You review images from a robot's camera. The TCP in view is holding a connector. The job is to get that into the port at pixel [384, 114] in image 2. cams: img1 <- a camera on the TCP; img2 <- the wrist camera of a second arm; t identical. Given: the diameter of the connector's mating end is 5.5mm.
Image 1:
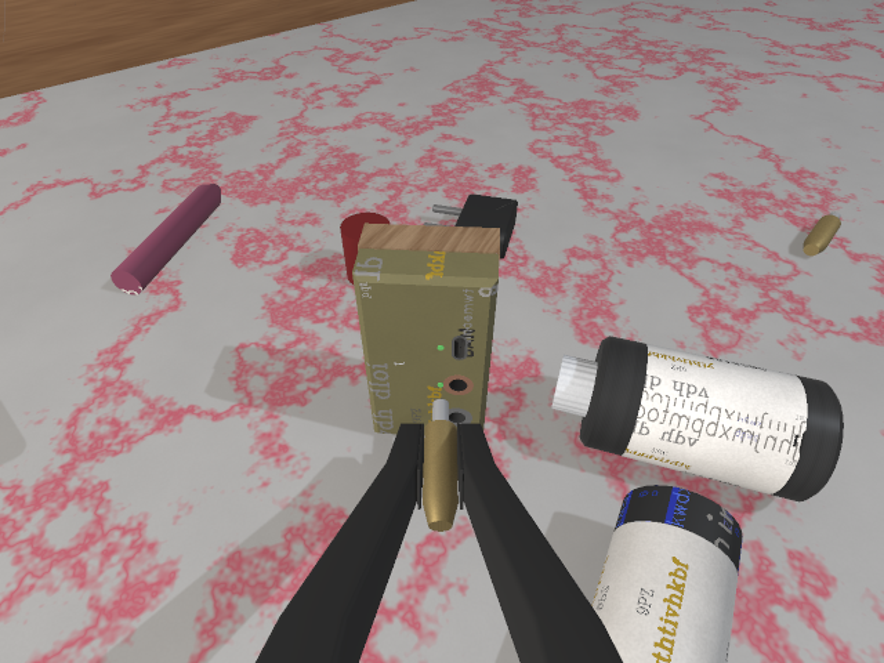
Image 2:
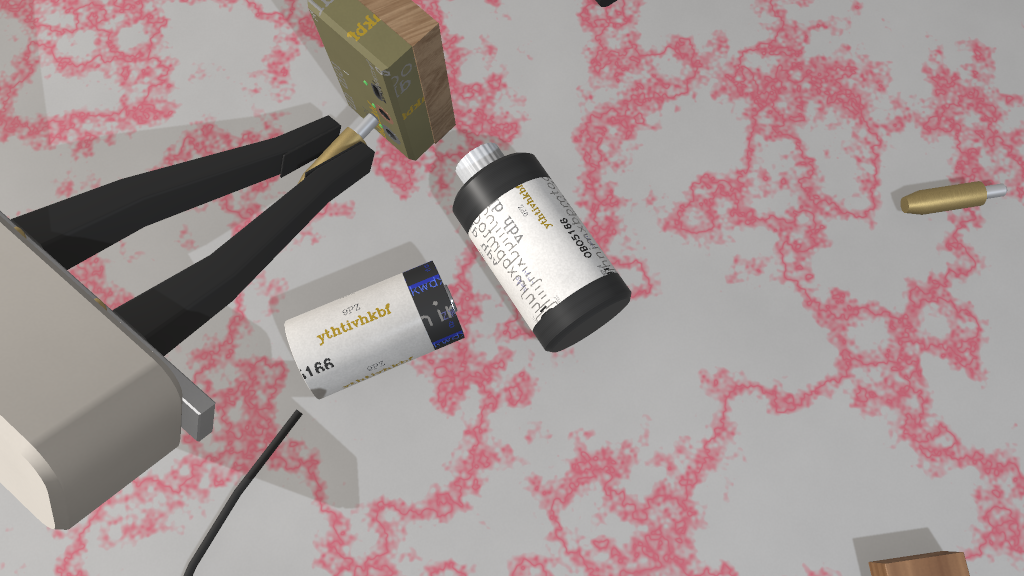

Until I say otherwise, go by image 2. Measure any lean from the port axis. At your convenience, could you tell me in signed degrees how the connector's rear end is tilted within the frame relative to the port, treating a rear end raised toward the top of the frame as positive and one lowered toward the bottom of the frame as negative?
-4°

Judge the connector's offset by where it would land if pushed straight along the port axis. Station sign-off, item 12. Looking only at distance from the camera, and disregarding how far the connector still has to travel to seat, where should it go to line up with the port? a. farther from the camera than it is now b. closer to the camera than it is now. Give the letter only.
b

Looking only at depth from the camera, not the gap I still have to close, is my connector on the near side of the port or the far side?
It's on the far side.
